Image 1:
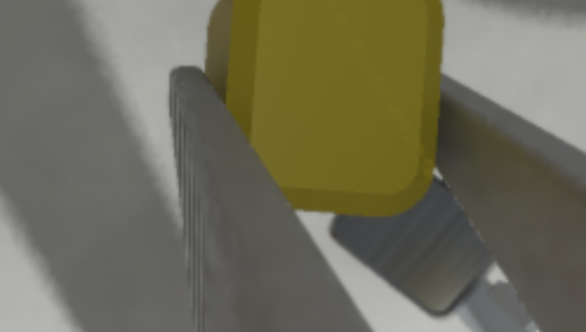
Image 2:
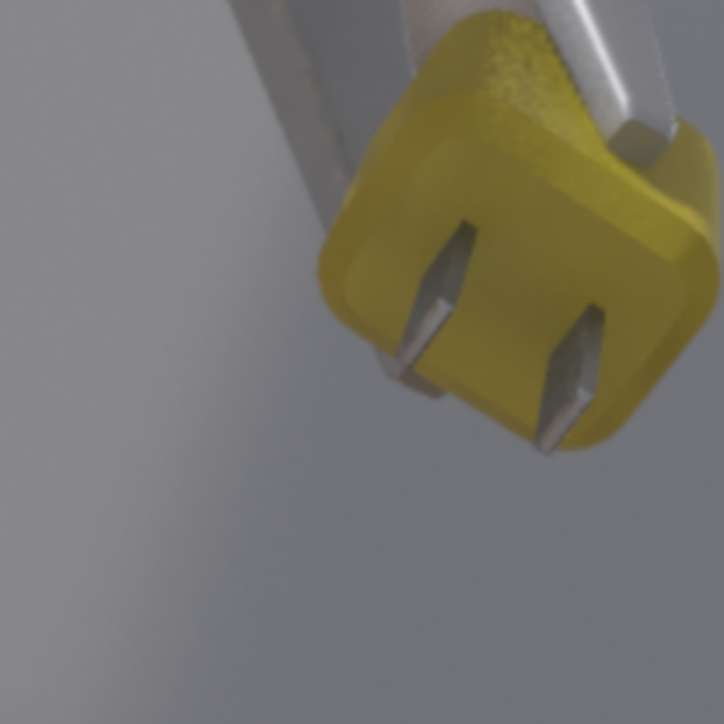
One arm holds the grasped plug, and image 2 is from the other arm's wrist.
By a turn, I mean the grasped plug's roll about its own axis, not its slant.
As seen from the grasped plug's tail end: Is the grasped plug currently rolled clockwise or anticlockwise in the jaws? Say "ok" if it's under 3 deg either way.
Clockwise

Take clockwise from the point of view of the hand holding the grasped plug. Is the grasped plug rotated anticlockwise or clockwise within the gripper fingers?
Clockwise

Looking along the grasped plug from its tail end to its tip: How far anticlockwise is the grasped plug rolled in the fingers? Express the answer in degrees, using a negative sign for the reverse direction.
-5

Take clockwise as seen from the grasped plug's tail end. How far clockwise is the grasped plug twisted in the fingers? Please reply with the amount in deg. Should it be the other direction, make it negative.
5
